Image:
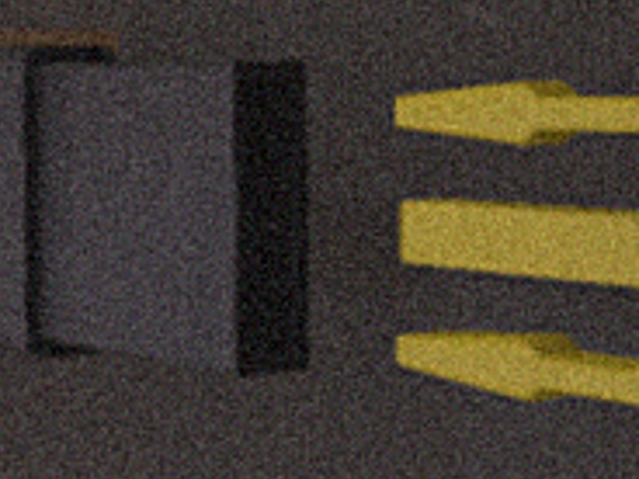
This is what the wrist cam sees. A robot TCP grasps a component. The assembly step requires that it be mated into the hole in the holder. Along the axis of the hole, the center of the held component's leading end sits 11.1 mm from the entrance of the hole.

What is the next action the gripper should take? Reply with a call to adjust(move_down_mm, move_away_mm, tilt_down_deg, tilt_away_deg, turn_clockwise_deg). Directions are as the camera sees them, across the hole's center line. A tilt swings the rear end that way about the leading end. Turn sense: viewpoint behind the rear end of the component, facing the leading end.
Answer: adjust(0.0, 0.0, 0, 0, 0)

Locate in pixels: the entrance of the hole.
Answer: (271, 217)

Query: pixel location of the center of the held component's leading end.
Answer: (420, 229)

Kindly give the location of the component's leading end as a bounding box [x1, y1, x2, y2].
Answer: [395, 95, 443, 365]

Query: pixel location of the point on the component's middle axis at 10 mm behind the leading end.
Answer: (580, 243)

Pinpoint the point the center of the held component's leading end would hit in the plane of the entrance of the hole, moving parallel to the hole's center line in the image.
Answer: (271, 217)

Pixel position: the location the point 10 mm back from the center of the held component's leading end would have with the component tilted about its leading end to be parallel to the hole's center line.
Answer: (580, 243)
